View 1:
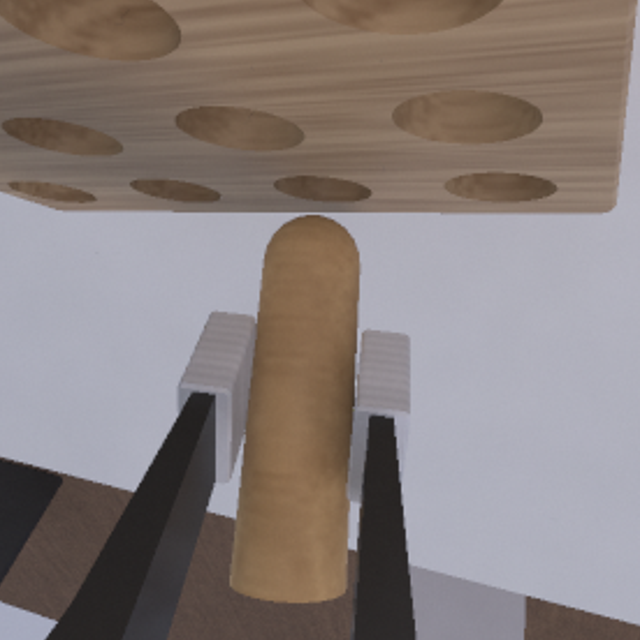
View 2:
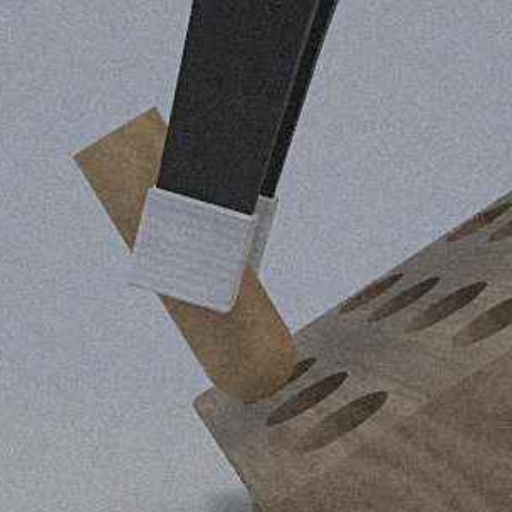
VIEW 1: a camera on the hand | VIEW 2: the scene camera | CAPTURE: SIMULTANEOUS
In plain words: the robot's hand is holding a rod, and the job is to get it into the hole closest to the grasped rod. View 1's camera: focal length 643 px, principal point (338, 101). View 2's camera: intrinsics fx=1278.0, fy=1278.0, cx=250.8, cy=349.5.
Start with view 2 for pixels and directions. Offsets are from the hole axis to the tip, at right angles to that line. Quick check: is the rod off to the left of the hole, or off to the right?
It's off to the left.
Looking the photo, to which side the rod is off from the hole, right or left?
Left
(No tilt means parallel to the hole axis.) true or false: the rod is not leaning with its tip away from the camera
false
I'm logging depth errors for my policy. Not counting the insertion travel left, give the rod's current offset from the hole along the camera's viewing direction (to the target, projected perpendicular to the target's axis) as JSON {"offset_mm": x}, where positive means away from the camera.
{"offset_mm": 3}
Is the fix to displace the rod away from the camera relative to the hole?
No
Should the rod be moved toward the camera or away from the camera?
toward the camera
